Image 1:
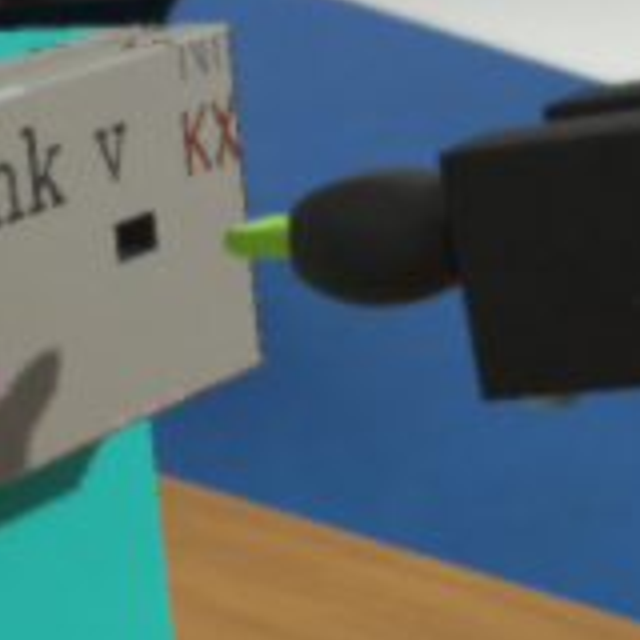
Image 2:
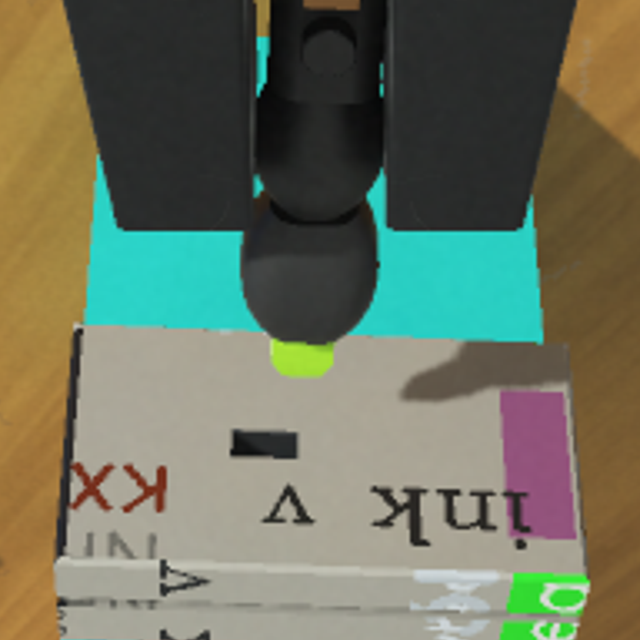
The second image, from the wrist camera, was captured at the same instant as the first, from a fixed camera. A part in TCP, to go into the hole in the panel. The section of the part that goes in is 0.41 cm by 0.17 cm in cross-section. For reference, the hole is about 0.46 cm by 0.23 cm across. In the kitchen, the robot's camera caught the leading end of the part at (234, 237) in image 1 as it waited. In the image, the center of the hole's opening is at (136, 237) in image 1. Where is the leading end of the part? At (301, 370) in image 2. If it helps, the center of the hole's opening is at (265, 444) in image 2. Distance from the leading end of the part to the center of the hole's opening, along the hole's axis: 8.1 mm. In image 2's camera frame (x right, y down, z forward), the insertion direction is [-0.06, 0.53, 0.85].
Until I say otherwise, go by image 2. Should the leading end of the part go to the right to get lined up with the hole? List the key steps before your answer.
Tip at (301, 370), hole at (265, 444)
Gap along the axis ≈ 8.1 mm
Pushed straight in, it lands at (295, 449)
Its miss has a component of 30.4 px to the right
Scale that way ≈ 14.04 px/mm
Offset = 30.4 / 14.04 = 2.2 mm
=> no
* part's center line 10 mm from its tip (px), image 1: (385, 236)
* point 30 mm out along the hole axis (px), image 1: (590, 234)
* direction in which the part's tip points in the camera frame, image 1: [-0.86, 0.02, 0.52]
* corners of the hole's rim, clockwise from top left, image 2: (232, 430), (297, 433), (297, 457), (232, 455)
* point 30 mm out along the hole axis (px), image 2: (284, 105)
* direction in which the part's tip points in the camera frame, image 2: [-0.06, 0.53, 0.85]
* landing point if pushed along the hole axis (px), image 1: (117, 238)
